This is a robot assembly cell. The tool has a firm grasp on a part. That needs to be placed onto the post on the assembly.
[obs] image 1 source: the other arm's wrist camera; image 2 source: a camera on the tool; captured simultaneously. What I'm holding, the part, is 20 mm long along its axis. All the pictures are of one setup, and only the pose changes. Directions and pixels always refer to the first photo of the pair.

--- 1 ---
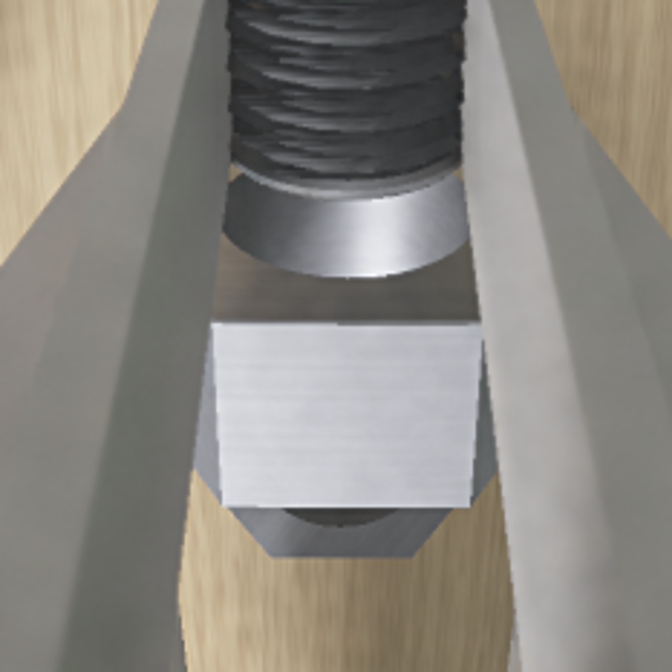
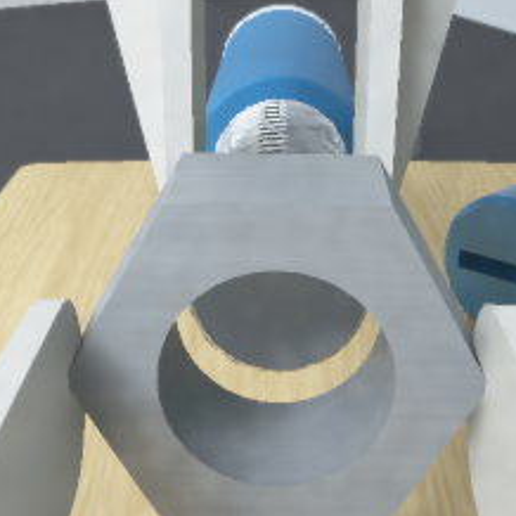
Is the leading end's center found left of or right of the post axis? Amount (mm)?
0.0 mm
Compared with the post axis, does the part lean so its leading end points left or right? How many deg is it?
0 deg
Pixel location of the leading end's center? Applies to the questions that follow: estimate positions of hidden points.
(347, 207)
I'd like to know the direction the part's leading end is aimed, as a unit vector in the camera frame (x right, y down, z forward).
[0.01, -0.93, -0.37]
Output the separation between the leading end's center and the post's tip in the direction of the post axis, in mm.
6.7

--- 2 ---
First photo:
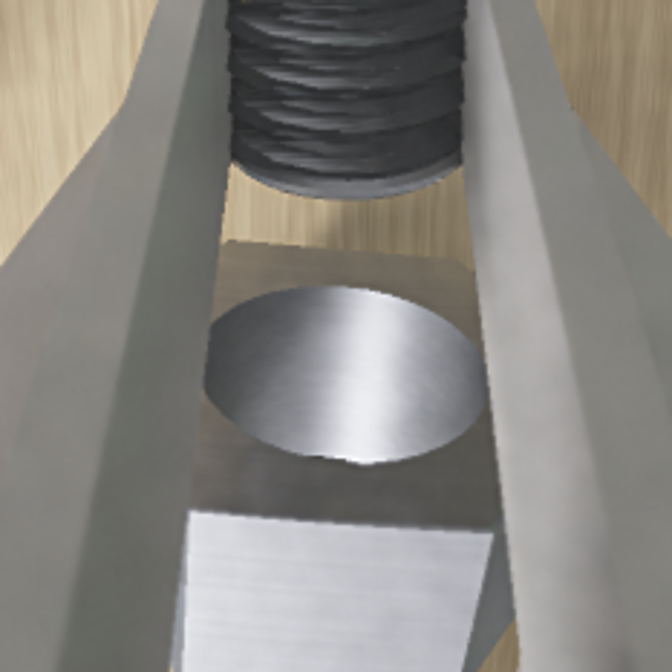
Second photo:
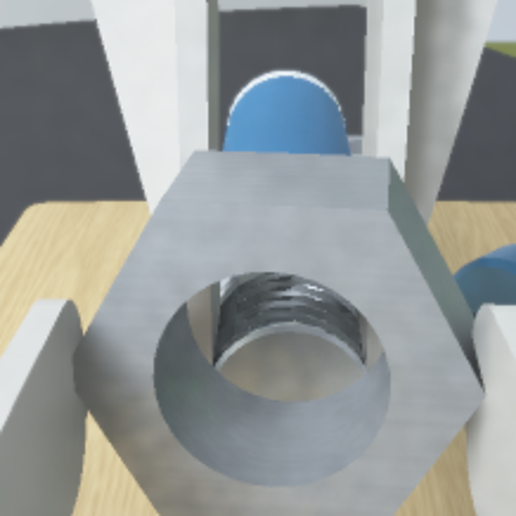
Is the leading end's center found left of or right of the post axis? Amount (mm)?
0.4 mm left
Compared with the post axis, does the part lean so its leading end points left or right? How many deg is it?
6 deg right
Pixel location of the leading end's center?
(343, 367)
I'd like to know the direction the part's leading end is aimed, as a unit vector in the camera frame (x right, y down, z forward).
[0.10, -0.92, -0.38]
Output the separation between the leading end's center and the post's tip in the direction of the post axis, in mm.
11.7

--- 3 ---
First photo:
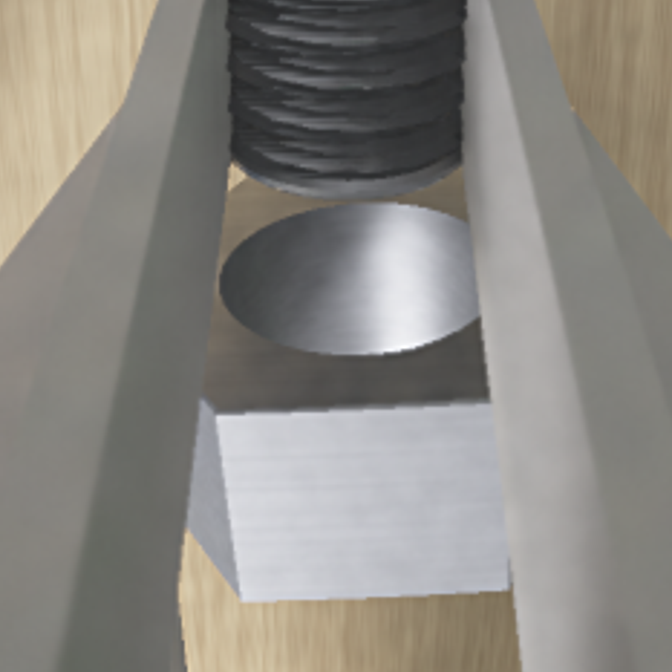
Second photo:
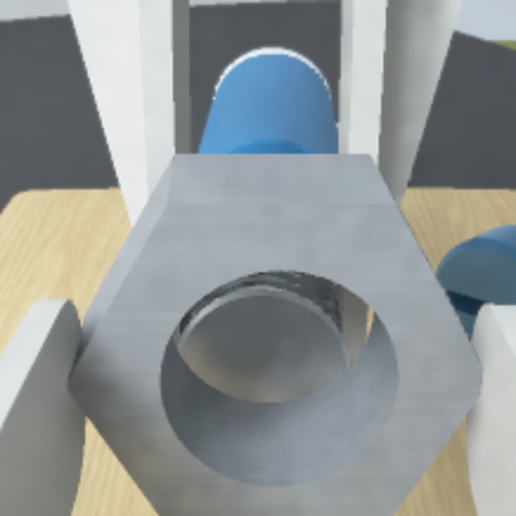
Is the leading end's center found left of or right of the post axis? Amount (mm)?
1.2 mm right
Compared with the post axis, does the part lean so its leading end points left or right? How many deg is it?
3 deg left
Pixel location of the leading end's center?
(361, 272)
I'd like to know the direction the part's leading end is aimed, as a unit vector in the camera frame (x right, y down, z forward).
[-0.05, -0.93, -0.37]
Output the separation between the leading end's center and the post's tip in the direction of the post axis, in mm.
6.7

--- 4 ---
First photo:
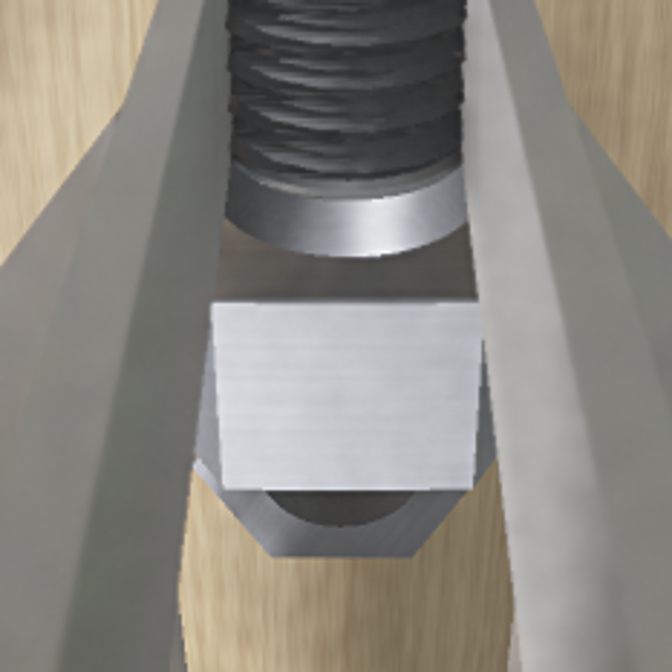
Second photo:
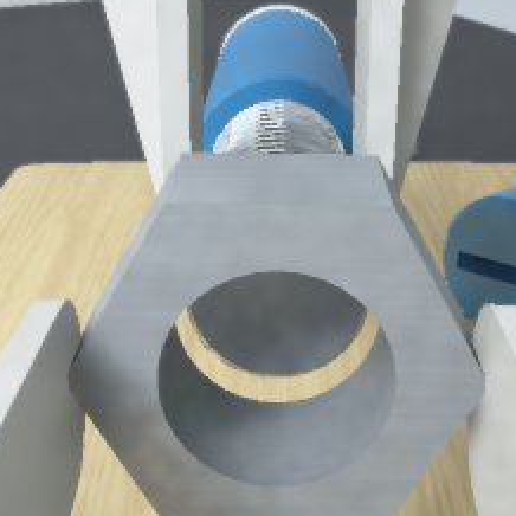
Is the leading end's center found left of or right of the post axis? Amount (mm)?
0.0 mm
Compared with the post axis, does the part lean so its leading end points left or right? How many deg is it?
0 deg
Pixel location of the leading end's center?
(347, 187)
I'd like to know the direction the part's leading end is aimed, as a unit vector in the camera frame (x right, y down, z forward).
[0.00, -0.93, -0.37]
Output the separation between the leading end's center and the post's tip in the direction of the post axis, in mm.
4.7
